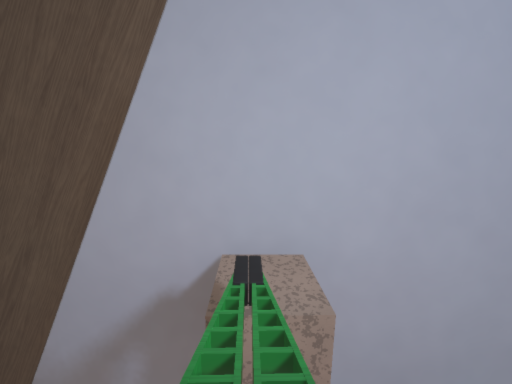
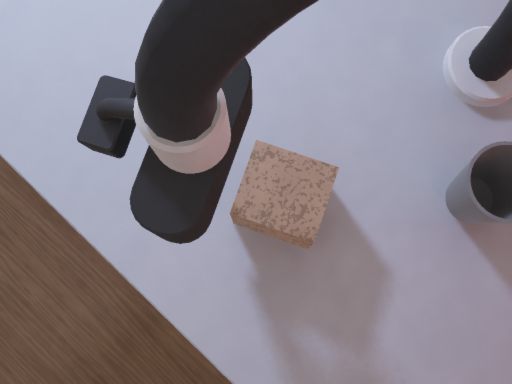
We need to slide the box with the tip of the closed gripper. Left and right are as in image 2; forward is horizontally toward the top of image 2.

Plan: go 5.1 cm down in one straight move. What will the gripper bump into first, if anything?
Nothing
